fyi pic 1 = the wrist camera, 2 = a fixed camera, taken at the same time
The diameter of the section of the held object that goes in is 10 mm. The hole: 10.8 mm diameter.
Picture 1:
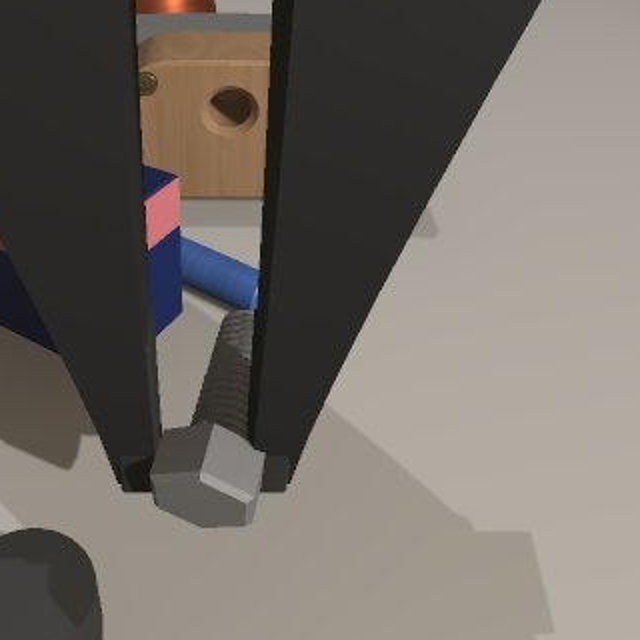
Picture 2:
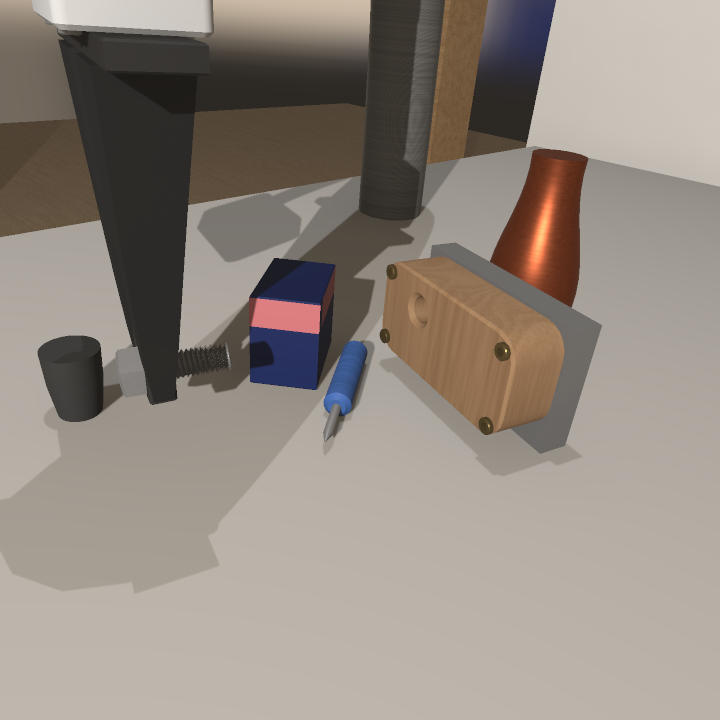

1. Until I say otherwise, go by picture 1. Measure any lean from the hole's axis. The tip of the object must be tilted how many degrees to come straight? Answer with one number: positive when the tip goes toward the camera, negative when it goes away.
-6°
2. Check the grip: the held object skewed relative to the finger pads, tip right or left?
right
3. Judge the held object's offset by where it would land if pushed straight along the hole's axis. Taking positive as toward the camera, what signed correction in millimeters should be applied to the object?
+4.3 mm
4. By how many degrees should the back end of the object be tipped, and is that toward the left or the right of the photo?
14°, toward the right.
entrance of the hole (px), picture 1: (229, 111)
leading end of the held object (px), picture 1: (249, 327)
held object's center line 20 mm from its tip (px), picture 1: (223, 422)
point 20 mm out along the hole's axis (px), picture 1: (232, 149)
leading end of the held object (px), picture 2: (229, 355)
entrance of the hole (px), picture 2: (418, 310)
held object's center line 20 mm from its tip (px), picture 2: (169, 365)
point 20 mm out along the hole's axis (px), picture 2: (373, 318)
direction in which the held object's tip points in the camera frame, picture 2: [0.97, -0.17, 0.18]
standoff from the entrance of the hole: 75.9 mm
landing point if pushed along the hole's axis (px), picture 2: (418, 321)
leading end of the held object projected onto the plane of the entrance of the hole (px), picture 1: (235, 126)
